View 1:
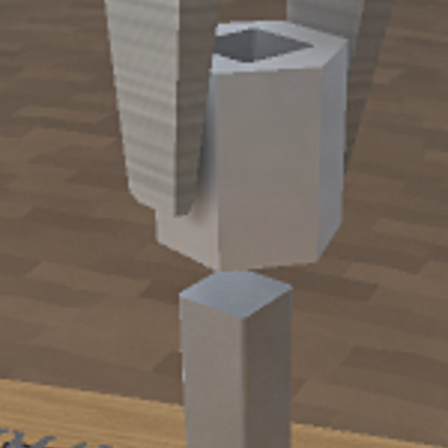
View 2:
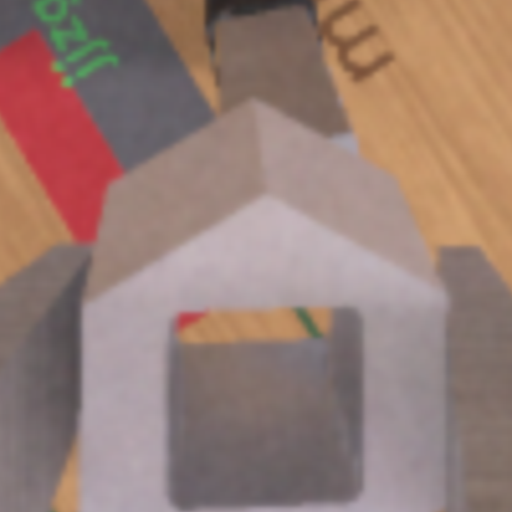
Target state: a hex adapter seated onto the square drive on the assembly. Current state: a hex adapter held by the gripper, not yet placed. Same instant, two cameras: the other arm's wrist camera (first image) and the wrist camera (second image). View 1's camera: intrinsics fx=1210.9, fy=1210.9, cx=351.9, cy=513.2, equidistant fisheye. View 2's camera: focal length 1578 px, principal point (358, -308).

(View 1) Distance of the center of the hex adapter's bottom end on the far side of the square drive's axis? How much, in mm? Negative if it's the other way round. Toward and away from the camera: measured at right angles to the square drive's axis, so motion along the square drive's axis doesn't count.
4
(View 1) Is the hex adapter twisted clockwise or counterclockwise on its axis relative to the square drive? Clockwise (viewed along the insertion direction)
clockwise
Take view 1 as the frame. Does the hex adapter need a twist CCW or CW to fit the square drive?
It needs an 11° twist CCW.
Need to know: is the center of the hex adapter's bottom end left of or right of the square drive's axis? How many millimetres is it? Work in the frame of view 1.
2 mm right
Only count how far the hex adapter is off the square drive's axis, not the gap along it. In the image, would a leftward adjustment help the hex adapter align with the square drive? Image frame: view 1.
Yes
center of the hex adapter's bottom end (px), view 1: (250, 232)
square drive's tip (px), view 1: (235, 290)
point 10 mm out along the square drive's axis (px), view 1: (235, 230)
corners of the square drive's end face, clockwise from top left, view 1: (176, 295), (228, 264), (294, 286), (243, 319)
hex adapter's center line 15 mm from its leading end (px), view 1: (250, 139)
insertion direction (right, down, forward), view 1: [-0.04, 0.78, 0.62]
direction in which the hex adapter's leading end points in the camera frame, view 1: [-0.04, 0.78, 0.62]
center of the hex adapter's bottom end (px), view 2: (252, 263)
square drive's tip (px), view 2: (300, 215)
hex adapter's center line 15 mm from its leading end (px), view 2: (258, 328)
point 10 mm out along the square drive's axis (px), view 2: (307, 251)
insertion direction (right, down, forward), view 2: [-0.10, 0.03, 0.99]
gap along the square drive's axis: 8 mm
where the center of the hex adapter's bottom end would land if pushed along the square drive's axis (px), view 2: (250, 235)
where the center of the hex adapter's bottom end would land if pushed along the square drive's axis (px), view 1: (250, 277)
